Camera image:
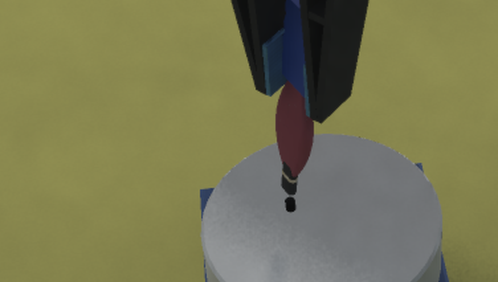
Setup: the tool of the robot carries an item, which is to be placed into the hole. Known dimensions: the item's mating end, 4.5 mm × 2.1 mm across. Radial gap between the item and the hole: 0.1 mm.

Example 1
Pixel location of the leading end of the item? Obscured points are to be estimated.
(288, 189)
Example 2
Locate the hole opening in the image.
(290, 204)
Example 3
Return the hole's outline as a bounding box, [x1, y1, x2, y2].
[284, 196, 296, 212]
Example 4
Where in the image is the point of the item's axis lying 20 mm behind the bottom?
(294, 126)
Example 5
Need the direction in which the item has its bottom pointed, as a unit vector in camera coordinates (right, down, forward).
[-0.14, 0.77, 0.62]
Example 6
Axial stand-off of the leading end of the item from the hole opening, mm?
8 mm
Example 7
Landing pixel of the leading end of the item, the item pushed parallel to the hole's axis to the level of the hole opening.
(290, 212)
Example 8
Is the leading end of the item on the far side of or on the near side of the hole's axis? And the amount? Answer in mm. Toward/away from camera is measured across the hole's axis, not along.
2 mm to the near side
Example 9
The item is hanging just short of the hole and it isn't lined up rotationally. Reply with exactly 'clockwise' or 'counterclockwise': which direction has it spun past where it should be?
counterclockwise
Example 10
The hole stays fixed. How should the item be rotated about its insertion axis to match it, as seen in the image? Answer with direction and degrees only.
clockwise 28 degrees
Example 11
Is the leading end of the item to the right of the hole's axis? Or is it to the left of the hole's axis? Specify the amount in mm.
0 mm
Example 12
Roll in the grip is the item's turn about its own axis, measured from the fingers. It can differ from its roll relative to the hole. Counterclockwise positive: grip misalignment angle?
-18°
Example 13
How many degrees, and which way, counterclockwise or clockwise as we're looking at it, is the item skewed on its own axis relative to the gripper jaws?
18 degrees clockwise
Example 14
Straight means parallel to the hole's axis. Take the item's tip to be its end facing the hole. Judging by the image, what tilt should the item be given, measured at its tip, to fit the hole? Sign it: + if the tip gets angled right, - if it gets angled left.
6°
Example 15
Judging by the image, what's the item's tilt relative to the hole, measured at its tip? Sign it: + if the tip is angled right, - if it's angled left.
-6°
